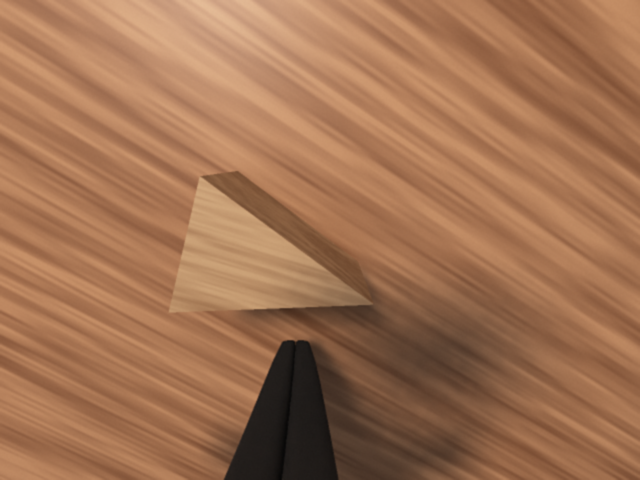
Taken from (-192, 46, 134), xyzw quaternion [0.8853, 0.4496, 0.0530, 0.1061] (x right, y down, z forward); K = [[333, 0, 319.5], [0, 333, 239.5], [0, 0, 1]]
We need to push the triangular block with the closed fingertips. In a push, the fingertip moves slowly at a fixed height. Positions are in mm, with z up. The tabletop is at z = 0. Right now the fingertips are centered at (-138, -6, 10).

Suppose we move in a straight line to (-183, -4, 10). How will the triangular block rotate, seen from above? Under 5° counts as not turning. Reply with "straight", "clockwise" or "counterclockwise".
clockwise

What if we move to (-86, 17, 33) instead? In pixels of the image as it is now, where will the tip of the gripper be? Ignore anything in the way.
(424, 447)

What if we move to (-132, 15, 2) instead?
(344, 318)

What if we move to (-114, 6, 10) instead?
(352, 370)
